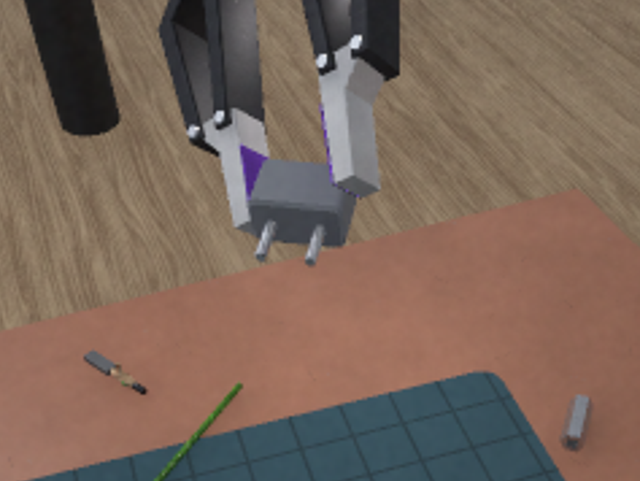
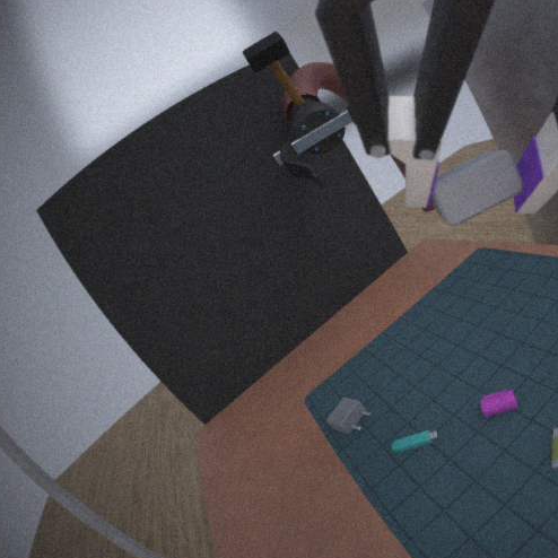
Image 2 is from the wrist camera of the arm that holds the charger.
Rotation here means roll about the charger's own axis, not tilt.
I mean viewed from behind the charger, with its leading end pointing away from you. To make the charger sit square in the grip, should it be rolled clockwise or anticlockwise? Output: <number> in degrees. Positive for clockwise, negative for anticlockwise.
30

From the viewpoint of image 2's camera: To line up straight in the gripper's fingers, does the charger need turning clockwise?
Yes

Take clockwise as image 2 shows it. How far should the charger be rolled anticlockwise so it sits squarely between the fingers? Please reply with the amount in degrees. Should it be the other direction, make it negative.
-30

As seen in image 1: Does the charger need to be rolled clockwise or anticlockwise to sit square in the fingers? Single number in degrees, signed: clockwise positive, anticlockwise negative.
-30

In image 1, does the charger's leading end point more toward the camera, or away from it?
Toward
